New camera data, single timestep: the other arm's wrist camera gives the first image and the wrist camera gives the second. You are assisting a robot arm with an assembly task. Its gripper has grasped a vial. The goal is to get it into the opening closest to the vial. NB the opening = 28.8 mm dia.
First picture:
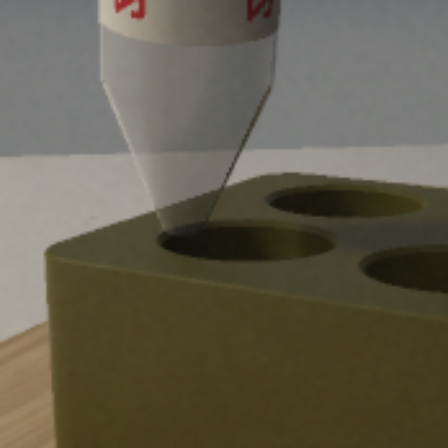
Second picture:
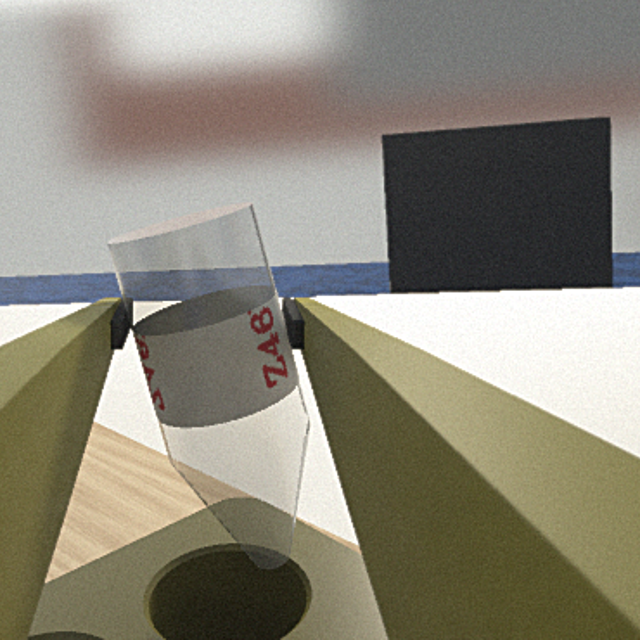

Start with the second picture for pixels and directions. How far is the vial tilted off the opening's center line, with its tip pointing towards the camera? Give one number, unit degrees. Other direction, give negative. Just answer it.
1
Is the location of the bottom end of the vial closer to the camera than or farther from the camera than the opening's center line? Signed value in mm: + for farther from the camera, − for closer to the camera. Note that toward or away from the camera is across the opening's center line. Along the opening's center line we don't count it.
8
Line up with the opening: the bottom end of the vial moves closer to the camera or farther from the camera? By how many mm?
closer, 8 mm
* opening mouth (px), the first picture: (248, 239)
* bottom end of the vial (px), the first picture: (182, 227)
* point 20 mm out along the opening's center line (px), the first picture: (249, 113)
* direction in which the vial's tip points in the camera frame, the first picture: [-0.05, 0.79, 0.61]
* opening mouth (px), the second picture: (227, 592)
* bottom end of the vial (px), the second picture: (272, 557)
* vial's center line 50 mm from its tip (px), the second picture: (204, 311)
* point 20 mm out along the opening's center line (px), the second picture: (218, 488)
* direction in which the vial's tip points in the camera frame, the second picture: [0.26, 0.96, 0.09]
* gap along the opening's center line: 1 mm
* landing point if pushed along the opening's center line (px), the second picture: (272, 561)
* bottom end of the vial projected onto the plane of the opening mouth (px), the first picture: (182, 232)
